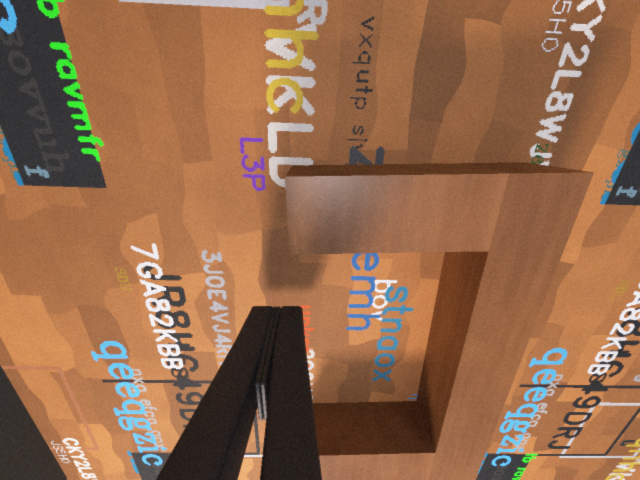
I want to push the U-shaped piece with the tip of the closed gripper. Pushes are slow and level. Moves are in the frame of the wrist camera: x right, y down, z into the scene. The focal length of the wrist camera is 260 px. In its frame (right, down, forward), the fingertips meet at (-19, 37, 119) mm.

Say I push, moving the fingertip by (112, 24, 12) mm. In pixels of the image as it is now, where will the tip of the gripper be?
(505, 361)

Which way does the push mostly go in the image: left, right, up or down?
right

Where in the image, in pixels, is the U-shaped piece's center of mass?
(425, 347)

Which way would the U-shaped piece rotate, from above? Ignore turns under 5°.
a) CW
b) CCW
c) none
c

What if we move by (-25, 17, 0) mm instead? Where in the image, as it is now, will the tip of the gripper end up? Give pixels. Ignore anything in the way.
(222, 358)

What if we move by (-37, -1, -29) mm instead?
(157, 346)
